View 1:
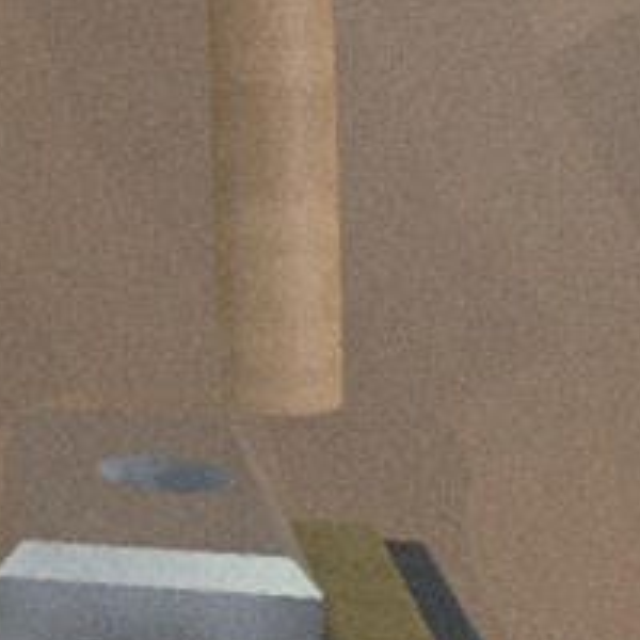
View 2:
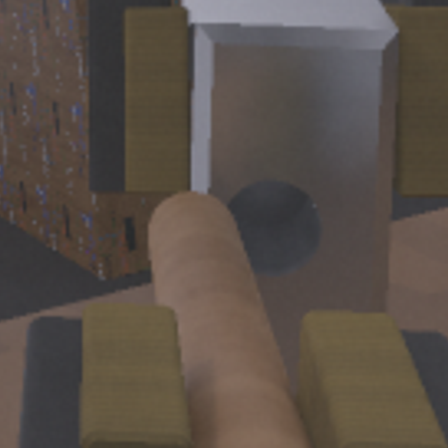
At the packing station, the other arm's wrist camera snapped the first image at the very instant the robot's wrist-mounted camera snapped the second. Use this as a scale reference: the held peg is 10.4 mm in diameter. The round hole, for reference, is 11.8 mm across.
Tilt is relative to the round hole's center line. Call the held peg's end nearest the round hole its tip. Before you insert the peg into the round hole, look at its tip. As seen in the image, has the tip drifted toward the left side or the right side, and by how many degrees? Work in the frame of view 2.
The left side, 4.1 degrees

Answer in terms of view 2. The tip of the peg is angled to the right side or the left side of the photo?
It is angled to the left side.

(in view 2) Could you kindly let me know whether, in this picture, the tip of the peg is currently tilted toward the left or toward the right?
The tip is tilted toward the left.

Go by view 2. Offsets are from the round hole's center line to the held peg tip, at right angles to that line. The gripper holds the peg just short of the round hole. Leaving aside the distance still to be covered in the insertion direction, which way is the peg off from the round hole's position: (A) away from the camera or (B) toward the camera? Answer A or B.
B

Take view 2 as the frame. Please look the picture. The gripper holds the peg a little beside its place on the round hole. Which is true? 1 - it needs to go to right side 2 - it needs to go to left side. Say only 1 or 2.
1
